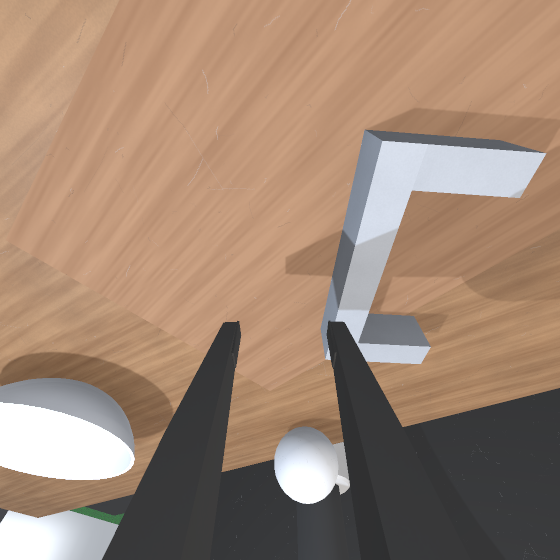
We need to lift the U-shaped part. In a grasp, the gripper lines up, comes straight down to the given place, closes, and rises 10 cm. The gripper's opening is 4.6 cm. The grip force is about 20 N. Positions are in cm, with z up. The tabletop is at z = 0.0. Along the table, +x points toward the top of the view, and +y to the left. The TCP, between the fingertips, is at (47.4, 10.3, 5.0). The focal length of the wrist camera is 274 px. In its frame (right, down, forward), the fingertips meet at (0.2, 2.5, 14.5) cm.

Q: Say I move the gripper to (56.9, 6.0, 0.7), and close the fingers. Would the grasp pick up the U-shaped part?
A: No
